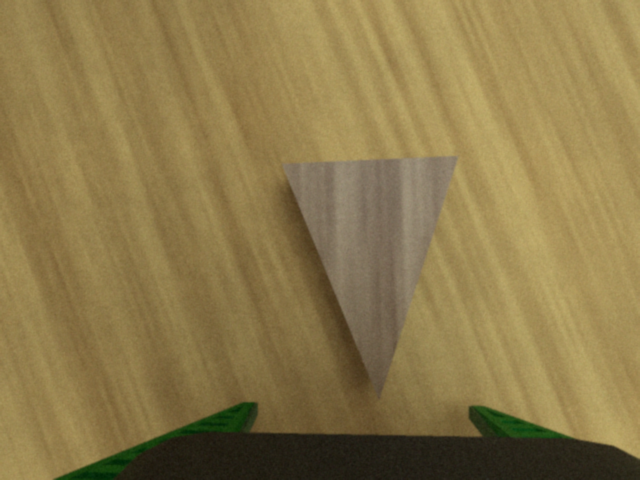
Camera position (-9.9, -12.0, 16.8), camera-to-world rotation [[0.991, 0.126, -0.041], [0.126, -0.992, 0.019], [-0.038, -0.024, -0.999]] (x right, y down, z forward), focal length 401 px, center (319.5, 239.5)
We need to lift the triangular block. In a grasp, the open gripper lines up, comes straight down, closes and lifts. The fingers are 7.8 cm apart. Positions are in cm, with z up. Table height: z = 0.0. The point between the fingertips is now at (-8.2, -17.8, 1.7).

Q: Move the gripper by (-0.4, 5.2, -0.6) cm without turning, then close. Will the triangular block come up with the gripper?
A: Yes
